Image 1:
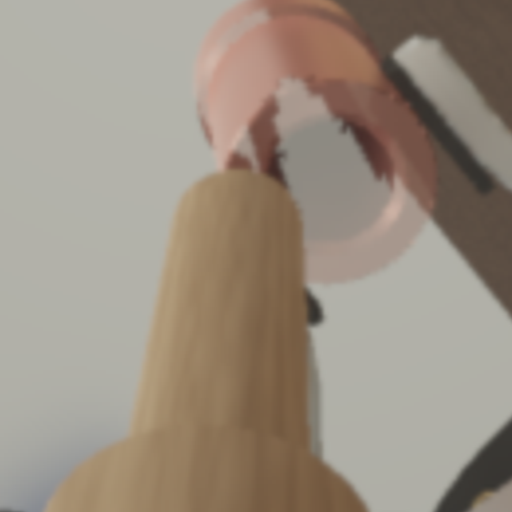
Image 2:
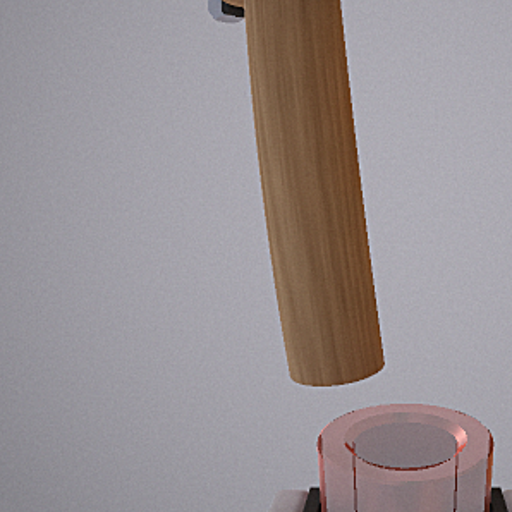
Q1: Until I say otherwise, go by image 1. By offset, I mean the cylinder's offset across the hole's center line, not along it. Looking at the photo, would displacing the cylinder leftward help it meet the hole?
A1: No
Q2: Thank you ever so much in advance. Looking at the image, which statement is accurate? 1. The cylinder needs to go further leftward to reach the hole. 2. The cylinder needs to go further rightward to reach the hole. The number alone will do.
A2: 2
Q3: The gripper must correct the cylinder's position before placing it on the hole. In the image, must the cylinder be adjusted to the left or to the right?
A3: To the right
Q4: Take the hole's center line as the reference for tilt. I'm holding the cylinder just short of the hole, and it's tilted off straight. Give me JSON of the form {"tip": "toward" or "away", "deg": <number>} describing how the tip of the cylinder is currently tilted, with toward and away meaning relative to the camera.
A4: {"tip": "toward", "deg": 2}
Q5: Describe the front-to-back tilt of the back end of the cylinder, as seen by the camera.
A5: Leaning away from the camera
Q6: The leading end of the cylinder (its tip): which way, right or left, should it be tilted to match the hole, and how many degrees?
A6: Left, 6°
